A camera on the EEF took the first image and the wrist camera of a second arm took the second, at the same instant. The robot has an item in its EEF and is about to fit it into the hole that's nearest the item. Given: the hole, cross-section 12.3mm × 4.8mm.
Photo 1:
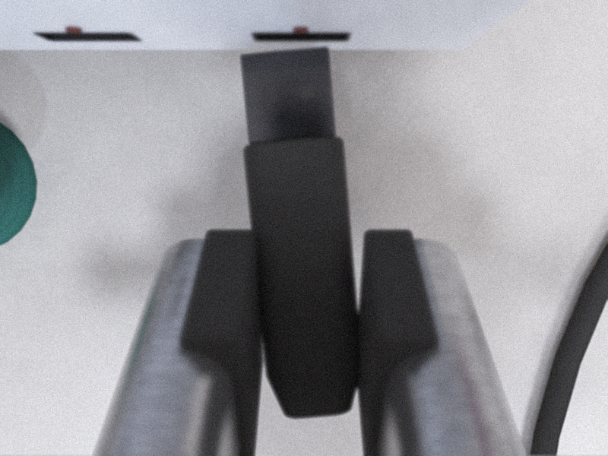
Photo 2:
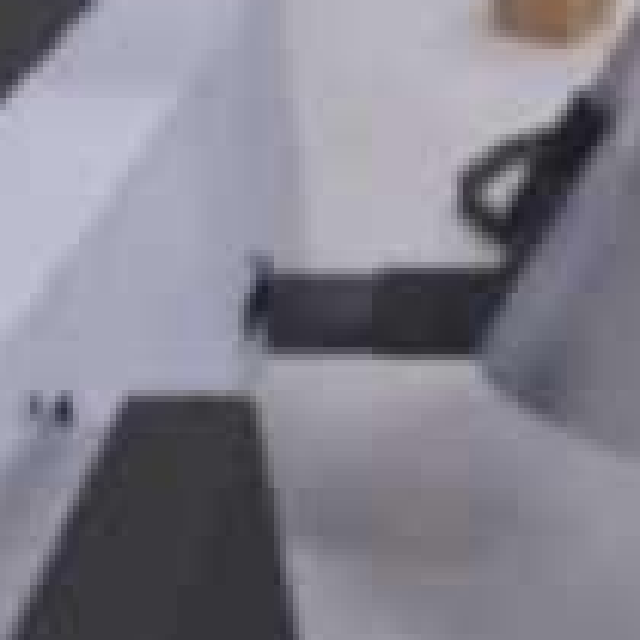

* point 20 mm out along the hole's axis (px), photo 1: (301, 183)
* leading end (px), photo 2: (271, 312)
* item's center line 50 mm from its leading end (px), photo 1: (316, 401)
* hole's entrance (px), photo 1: (301, 36)
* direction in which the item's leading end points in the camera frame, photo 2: [-1.00, 0.01, -0.05]
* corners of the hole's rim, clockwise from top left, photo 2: (268, 255), (272, 290), (245, 345), (241, 309)
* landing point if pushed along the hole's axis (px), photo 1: (284, 37)
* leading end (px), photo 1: (284, 53)
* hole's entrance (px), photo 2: (257, 299)
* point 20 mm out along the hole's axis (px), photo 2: (430, 307)
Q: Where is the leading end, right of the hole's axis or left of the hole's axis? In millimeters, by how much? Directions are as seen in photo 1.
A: left, 2.3 mm
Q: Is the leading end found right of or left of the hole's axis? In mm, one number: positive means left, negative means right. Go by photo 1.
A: 2.3
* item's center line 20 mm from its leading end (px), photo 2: (448, 311)
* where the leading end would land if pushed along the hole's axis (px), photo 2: (252, 311)
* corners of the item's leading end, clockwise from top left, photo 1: (239, 53), (328, 45), (327, 52), (243, 60)
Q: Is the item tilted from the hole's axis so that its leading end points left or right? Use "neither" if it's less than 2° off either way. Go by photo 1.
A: left
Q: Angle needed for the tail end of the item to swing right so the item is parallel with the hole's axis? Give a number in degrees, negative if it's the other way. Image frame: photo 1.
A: -5.1
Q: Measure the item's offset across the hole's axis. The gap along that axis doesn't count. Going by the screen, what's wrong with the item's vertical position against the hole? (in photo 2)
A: It's low
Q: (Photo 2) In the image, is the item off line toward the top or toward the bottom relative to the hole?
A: Toward the bottom
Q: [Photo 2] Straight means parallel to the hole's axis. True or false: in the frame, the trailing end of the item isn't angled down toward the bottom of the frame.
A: True
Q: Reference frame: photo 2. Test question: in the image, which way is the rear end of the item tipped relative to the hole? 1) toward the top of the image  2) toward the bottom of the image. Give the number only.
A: 1
